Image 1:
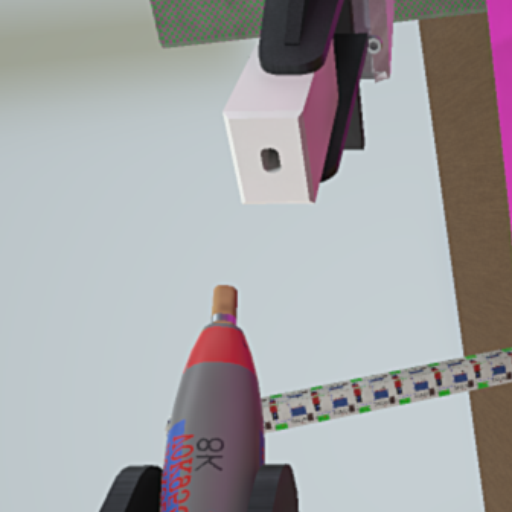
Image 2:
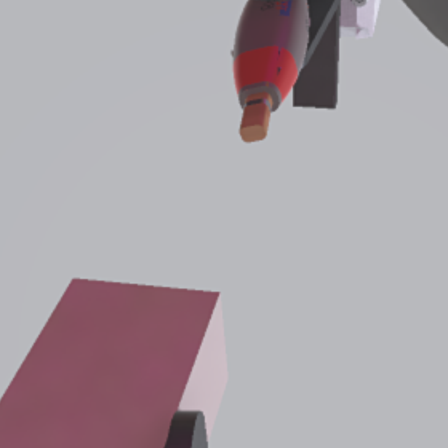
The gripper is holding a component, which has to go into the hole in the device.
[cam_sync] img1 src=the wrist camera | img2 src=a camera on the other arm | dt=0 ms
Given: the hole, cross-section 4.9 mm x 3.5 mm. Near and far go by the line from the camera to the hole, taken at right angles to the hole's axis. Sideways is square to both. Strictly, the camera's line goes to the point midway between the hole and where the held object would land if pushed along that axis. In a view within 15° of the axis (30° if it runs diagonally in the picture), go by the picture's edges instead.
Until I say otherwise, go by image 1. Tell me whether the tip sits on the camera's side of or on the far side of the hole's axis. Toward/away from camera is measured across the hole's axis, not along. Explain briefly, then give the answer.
Image 1: tip at (225, 297), hole at (270, 160)
Image 2: tip at (252, 133), hole at (157, 324)
Let g be the gap along the axis, d the offset away from image 1's camera, and s the offset to the right in image 1
s ≈ 0.1 mm
In image 1 it looks 19.7 mm out along the axis: 0.46 g + 0.89 d = 19.7
In image 2 it looks 36.5 mm out along the axis: 0.71 g - 0.54 d + 0.45 s = 36.5
Solving: g = 48.9 mm, d = -3.2 mm
Answer: camera's side
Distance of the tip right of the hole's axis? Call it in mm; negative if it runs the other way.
0.1
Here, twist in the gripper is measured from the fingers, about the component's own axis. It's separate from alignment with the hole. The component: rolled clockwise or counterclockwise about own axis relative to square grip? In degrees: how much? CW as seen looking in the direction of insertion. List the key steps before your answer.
Across its tip, its midline runs from (213, 296) to (237, 298)
Square in the fingers, that would run from (213, 298) to (237, 296)
So it's rolled about 15° clockwise
Answer: 15° clockwise
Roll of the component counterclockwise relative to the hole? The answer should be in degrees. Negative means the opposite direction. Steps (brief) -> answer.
Across its tip, its midline runs from (213, 296) to (237, 298)
Matched to the hole, that would run from (213, 298) to (237, 296)
So it's rolled about 15° clockwise
Answer: -15
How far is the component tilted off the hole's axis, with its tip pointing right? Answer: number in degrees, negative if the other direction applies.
-9
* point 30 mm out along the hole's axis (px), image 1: (242, 244)
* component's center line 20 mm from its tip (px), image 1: (219, 400)
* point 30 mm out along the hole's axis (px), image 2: (212, 198)
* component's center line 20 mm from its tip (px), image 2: (265, 69)
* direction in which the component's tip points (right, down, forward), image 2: [-0.09, 0.78, -0.62]
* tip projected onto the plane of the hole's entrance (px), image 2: (177, 317)
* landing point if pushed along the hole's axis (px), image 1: (276, 146)
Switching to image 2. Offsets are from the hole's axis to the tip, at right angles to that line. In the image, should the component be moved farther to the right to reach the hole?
No
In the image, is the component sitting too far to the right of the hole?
Yes
